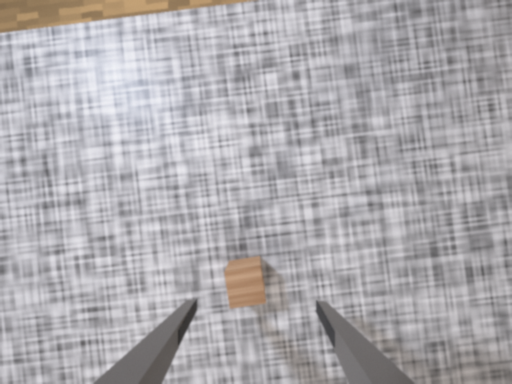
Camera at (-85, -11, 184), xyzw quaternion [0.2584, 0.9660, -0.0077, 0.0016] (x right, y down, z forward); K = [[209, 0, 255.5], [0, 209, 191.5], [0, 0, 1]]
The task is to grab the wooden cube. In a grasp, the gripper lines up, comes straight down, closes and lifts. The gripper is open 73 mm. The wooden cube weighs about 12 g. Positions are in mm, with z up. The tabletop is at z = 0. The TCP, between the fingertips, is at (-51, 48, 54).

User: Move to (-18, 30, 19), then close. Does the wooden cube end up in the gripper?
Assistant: No

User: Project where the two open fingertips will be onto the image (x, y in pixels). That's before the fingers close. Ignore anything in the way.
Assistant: (163, 281) and (256, 282)

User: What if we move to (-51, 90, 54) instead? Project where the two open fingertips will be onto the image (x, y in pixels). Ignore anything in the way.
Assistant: (231, 364) and (350, 366)

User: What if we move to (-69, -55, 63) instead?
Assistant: (132, 141) and (258, 142)

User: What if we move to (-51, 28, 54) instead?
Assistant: (181, 276) and (299, 277)

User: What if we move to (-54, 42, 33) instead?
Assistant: (205, 280) and (307, 281)

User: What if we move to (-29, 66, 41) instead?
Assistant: (187, 334) and (295, 335)
